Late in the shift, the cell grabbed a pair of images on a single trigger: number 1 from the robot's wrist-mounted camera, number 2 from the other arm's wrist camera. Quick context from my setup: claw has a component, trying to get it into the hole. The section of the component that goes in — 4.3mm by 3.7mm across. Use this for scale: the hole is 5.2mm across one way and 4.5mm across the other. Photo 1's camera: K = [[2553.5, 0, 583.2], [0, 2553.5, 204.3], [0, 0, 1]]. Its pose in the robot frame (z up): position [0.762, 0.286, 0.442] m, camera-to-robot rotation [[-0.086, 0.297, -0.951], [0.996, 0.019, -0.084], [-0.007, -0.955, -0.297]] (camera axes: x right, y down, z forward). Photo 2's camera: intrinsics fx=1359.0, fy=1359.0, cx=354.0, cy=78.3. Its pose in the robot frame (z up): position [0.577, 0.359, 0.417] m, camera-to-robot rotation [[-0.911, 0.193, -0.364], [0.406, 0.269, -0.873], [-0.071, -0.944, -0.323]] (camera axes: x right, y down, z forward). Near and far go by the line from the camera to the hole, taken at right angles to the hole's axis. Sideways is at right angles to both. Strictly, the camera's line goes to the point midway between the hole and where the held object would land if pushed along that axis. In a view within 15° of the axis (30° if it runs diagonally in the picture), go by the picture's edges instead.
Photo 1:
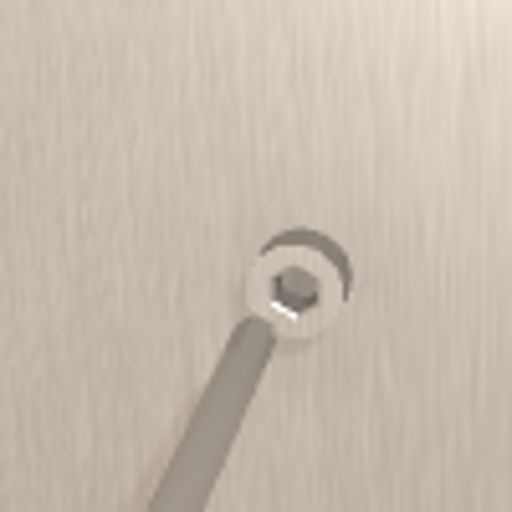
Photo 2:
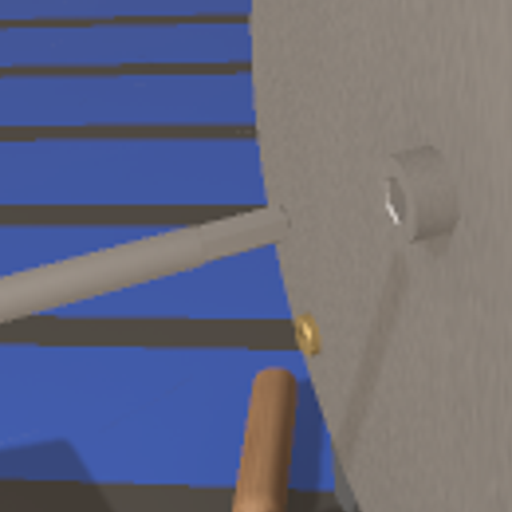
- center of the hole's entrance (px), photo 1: [294, 291]
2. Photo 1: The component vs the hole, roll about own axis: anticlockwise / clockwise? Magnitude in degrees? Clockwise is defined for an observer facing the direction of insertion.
Can't tell exactly from this view: somewhere between 5 degrees clockwise and 25 degrees anticlockwise. A closer look or another angle would help.
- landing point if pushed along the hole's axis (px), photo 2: [389, 194]
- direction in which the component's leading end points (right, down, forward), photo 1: [0.04, -0.30, 0.95]
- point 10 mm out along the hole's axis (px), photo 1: [276, 325]
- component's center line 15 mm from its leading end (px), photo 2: [150, 258]
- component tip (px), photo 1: [256, 333]
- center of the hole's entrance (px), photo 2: [395, 200]
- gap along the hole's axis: 12.6 mm
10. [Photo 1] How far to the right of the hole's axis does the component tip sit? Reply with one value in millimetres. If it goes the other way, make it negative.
-1.3
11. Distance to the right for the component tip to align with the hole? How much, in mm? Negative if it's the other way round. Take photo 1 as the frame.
1.3
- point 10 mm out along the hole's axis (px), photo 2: [311, 221]
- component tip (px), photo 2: [283, 221]
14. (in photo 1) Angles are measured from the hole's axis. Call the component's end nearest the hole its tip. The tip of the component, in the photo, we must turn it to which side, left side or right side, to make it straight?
right
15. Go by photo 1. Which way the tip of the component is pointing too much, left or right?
It points too much to the left.
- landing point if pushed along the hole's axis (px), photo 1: [280, 290]
